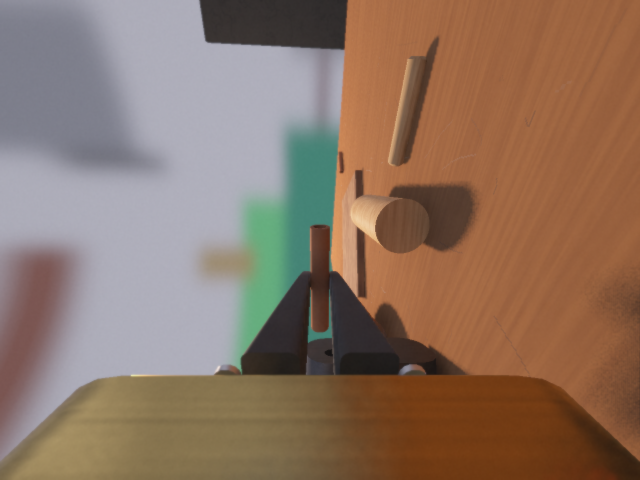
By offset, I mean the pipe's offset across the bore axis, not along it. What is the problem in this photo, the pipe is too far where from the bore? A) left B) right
A
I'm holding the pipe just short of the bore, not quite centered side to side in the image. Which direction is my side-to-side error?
Leftward.
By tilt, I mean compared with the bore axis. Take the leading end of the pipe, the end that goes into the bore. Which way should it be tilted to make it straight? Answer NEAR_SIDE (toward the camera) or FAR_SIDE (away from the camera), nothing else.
NEAR_SIDE
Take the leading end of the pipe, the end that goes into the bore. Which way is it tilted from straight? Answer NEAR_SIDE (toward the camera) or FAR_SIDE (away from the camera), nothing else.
FAR_SIDE
